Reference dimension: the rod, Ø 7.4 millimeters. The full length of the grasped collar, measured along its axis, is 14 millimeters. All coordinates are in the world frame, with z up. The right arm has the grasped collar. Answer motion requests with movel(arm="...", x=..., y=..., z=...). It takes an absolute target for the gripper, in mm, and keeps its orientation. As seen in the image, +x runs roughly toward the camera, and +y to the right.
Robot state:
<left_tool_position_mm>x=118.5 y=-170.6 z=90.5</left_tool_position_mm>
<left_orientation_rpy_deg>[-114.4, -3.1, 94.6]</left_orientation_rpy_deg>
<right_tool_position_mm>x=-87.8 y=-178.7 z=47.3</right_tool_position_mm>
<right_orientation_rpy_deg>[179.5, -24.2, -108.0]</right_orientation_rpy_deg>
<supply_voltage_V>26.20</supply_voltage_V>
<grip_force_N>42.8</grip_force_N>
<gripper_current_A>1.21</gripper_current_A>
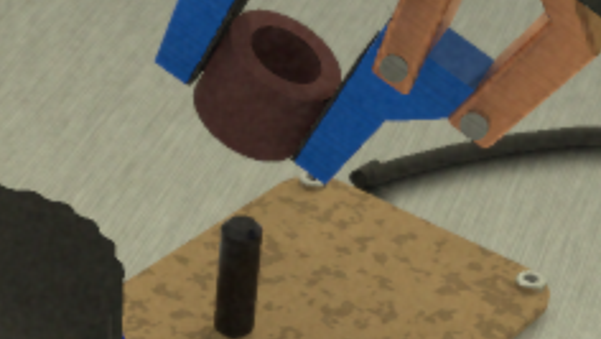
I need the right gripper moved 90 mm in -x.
movel(arm="right", x=-177.8, y=-178.7, z=47.3)

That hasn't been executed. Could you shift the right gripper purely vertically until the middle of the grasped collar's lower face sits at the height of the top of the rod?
movel(arm="right", x=-87.8, y=-178.7, z=28.4)

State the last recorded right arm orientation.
[179.5, -24.2, -108.0]
